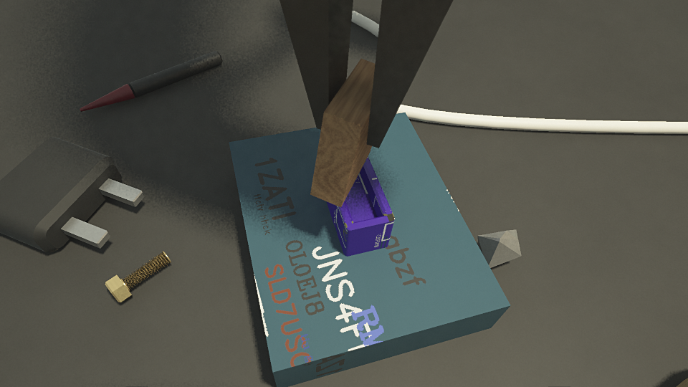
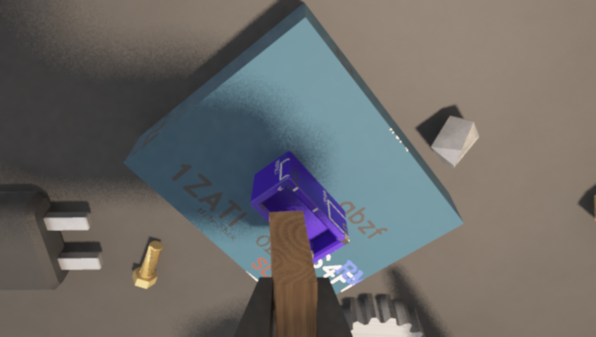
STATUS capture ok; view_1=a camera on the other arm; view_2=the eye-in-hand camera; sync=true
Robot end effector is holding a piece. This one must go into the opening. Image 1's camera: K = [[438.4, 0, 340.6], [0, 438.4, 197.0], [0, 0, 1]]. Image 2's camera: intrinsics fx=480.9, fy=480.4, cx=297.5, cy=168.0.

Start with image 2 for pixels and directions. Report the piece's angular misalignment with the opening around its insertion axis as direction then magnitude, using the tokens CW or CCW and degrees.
CW 38
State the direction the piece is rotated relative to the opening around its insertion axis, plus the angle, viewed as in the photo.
clockwise, 38°
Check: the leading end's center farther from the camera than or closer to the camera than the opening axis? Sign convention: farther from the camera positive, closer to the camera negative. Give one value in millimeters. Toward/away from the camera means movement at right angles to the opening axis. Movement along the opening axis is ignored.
3.4
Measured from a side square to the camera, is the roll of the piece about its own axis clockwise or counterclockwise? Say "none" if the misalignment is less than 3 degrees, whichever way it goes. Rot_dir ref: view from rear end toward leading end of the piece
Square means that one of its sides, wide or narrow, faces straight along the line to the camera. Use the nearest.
Clockwise
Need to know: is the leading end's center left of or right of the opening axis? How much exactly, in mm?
Left, 4.8 mm
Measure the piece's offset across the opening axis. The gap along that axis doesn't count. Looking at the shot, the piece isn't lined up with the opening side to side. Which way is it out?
Left
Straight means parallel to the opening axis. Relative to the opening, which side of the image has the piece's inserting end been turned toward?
Left
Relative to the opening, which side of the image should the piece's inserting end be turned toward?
Right
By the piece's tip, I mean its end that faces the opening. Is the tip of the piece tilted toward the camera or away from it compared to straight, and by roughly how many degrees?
Away from the camera, 4°
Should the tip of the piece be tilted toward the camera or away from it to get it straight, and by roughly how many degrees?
Toward the camera, 4°
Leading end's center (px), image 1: (341, 172)
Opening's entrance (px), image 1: (356, 185)
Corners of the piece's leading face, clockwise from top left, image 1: (342, 140), (370, 151), (341, 207), (310, 194)
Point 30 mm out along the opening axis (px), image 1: (363, 124)
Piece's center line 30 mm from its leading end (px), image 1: (358, 103)
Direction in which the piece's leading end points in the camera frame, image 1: [-0.16, 0.61, 0.77]
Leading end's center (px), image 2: (286, 247)
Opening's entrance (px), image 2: (301, 223)
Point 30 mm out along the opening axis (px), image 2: (301, 286)
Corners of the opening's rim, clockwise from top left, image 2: (261, 205), (287, 187), (338, 241), (313, 256)
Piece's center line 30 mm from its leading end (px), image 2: (294, 312)
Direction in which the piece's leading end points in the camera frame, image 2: [-0.10, -0.45, 0.89]
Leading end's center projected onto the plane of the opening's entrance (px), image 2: (287, 231)
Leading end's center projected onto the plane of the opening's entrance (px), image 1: (340, 188)
